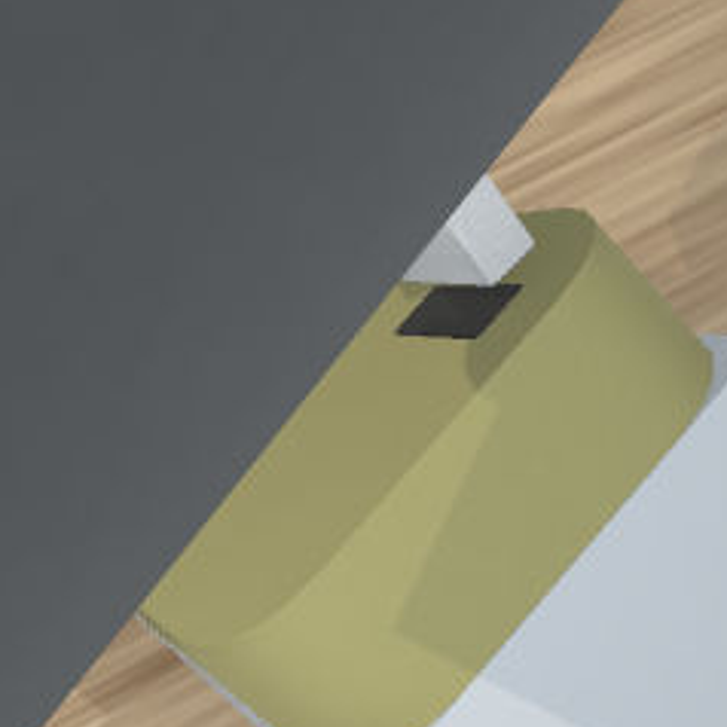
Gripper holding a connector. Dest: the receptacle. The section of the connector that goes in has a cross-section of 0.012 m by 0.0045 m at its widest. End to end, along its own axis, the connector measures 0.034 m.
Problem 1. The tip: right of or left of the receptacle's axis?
Right
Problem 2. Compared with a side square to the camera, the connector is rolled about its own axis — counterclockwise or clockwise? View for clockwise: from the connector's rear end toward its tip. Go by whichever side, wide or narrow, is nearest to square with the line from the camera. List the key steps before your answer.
Across its tip, its midline runs from (446, 285) to (489, 244)
Square to the camera, that would run from (441, 283) to (494, 246)
So it's rolled about 25° counterclockwise
=> Counterclockwise
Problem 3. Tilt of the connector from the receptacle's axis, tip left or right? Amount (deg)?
Left, 6°
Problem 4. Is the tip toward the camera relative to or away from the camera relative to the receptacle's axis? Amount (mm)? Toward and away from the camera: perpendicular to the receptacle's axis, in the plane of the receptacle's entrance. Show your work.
Tip at (467, 265), receptacle at (454, 310)
Gap along the axis ≈ 1.6 mm
Pushed straight in, it lands at (481, 280)
Its miss has a component of 5.6 px away from the camera
Scale that way ≈ 4.93 px/mm
Offset = 5.6 / 4.93 = 1.1 mm
=> Away, 1.1 mm
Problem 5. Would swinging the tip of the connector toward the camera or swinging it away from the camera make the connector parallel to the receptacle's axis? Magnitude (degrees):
Toward, 2°
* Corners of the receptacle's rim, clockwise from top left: (435, 285), (525, 284), (476, 339), (391, 334)
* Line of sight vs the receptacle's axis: 69°
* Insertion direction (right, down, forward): [0.71, 0.67, 0.22]
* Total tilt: 6°
